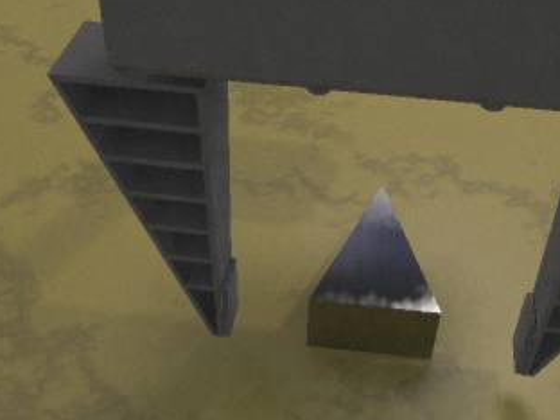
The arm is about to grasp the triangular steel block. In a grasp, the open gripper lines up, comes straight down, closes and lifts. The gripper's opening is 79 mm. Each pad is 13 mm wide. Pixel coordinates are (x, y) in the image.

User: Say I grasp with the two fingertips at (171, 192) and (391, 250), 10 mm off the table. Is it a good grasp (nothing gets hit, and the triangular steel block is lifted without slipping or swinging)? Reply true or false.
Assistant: false
